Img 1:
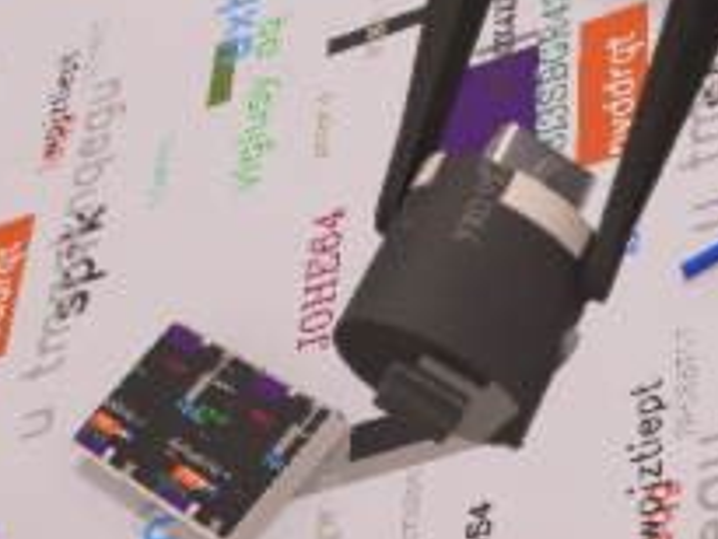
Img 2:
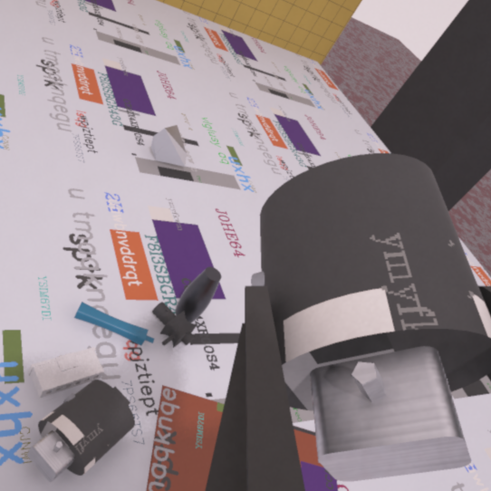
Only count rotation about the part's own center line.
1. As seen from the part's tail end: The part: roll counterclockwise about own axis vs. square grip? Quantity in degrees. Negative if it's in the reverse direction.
25
